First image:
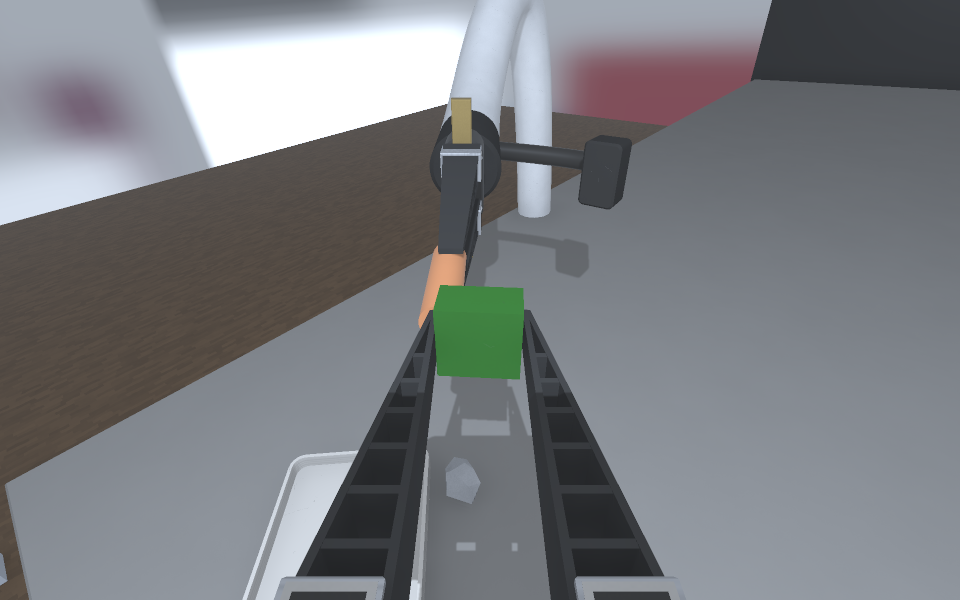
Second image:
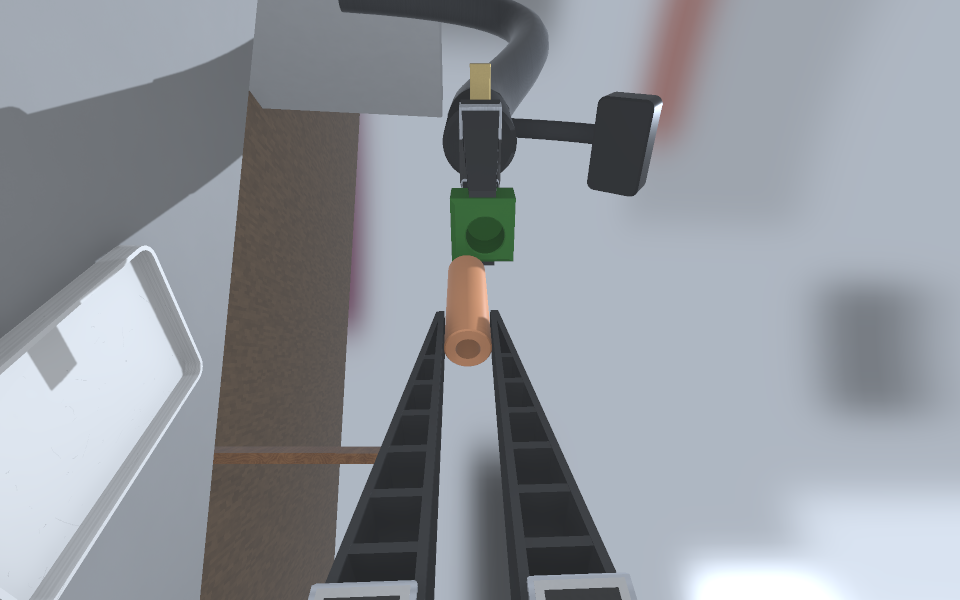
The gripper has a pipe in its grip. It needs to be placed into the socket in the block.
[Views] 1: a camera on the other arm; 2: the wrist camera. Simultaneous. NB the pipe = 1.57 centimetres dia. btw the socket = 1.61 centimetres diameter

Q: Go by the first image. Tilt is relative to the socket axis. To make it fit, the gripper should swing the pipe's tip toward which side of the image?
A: Left
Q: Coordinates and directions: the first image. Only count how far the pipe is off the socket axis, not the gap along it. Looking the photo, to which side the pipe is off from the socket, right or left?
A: Left
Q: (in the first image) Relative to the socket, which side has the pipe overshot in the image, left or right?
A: Left
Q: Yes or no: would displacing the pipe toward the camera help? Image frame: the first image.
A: Yes
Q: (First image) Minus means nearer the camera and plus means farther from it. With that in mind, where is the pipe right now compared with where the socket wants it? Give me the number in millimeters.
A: +10 mm
